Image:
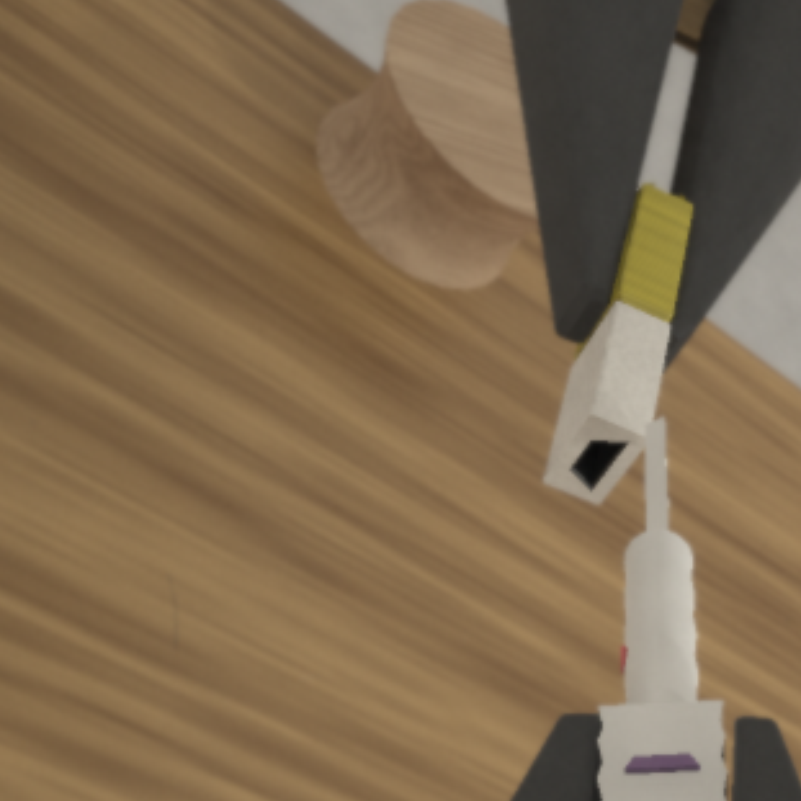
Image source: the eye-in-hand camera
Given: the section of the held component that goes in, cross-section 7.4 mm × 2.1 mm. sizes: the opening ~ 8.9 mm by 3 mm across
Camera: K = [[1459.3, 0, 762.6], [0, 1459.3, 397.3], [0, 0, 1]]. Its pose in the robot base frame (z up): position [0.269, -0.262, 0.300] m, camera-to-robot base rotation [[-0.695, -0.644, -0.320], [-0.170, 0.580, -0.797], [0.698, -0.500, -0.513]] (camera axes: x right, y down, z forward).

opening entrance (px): (595, 461)
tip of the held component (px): (655, 441)
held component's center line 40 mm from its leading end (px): (663, 774)
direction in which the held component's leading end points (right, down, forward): [-0.07, -0.67, 0.74]
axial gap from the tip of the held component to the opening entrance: 3 mm
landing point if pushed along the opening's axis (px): (659, 420)
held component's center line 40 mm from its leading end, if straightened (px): (590, 793)
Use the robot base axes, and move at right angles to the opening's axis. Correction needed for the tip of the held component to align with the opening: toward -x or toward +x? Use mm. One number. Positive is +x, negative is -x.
0
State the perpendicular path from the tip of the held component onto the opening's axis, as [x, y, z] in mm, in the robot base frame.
[0.4, -0.7, -10.3]
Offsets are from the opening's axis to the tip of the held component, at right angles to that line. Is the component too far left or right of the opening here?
right
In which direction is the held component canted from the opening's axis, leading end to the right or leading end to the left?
left
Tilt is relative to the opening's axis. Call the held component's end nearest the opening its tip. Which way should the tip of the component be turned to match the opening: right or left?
Right
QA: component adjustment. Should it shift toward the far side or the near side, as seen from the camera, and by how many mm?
Far side, 9 mm
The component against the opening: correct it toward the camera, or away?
away
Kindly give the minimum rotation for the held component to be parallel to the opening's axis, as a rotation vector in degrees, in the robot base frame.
[-9, -2, -3]
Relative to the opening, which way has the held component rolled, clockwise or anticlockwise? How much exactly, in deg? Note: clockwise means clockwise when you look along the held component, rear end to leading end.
anticlockwise, 28°
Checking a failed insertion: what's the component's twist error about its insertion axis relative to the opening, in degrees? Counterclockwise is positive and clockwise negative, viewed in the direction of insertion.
28°
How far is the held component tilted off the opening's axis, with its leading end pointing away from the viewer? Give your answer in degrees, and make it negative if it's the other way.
6
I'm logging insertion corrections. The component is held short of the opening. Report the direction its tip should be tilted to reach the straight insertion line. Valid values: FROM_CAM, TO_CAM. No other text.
TO_CAM
